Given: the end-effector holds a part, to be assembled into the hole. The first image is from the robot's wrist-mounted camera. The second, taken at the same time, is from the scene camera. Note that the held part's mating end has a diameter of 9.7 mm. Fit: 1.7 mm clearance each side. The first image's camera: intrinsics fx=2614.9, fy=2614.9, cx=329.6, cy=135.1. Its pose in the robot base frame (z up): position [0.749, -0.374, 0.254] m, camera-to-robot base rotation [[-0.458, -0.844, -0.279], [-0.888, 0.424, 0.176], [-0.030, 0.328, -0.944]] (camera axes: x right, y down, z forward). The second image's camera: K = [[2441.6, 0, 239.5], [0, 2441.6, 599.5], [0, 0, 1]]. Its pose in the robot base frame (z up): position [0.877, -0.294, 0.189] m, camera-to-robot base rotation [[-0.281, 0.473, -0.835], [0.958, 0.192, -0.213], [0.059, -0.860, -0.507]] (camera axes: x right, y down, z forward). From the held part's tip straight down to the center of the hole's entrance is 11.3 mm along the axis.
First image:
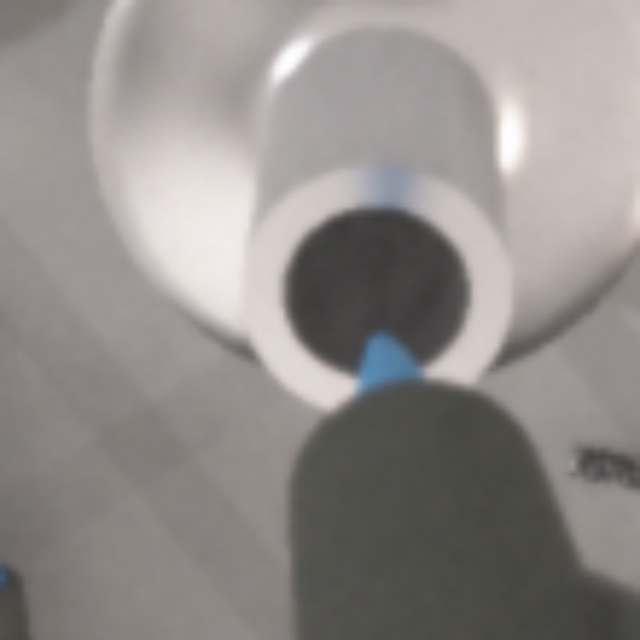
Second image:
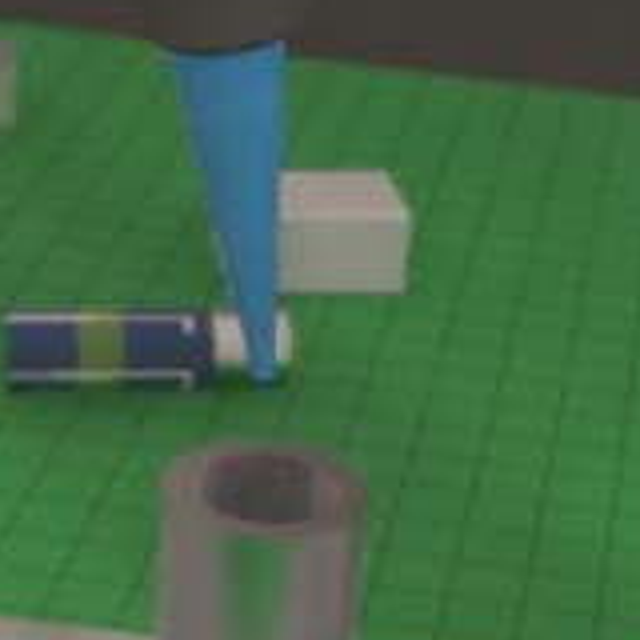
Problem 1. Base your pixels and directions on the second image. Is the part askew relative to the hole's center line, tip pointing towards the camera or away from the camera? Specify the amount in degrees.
away, 5°
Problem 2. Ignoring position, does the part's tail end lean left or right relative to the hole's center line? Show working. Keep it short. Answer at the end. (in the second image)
Tip at [263, 374]
30 mm back along its center line: [227, 52]
If it were straight, that would be at [287, 41]
The difference has a component of 59.0 px left
At about 12.31 px/mm, that's 59.0 / 12.31 = 4.8 mm
Its tail end leans asin(4.8 / 30) = 9° that way, so its tip points right
Final answer: left
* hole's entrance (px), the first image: [376, 294]
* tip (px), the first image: [382, 349]
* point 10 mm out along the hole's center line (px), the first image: [374, 352]
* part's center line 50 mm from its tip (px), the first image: [443, 614]
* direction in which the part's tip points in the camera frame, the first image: [-0.04, -0.17, 0.99]
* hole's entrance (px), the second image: [266, 487]
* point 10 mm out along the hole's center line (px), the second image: [273, 387]
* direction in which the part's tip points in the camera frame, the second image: [0.10, 0.82, 0.57]
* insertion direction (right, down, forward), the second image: [-0.06, 0.86, 0.51]
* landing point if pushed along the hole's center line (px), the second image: [255, 488]
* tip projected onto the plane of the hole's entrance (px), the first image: [384, 283]
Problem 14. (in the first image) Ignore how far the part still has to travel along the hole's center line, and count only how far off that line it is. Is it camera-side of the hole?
Yes.
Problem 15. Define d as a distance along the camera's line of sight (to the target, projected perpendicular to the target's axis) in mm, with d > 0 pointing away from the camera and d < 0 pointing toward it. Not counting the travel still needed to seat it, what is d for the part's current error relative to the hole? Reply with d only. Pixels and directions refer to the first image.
-0.8
